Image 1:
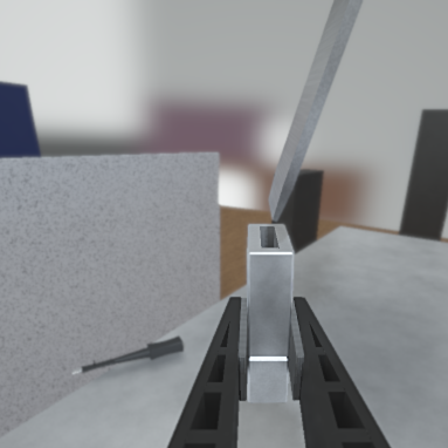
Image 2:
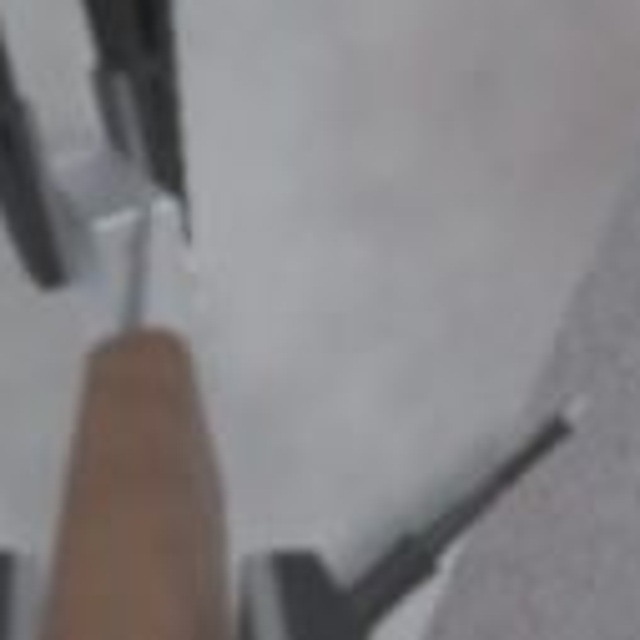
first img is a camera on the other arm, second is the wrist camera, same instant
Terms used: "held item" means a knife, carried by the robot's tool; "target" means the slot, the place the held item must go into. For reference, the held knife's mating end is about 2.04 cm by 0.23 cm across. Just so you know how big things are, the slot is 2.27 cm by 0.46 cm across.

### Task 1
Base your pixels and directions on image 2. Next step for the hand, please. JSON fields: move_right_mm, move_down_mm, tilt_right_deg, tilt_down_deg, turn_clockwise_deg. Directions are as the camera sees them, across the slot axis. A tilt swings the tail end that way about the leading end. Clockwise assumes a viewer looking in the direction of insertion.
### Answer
{"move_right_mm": 2.5, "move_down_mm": 9.0, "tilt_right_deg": 18, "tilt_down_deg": 0, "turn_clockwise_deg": 2}
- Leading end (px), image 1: (272, 209)
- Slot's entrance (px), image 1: (268, 236)
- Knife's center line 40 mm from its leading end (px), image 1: (337, 25)
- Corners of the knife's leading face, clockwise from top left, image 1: (268, 199), (272, 200), (277, 222), (272, 220)
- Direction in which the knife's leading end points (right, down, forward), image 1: [-0.32, 0.85, 0.43]
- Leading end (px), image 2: (163, 275)
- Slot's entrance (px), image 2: (158, 316)
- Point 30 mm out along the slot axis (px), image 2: (234, 397)
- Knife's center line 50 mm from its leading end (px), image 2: (156, 430)
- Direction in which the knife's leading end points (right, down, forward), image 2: [0.06, -0.44, 0.90]
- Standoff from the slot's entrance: 9.5 mm
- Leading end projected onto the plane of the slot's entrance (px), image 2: (142, 253)
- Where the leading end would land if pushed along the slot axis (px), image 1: (271, 245)
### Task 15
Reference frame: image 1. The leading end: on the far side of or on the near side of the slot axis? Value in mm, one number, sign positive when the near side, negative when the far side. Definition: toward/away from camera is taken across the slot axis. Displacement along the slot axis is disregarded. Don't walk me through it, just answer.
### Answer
9.3
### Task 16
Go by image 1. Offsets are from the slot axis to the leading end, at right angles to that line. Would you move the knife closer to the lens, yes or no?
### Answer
No
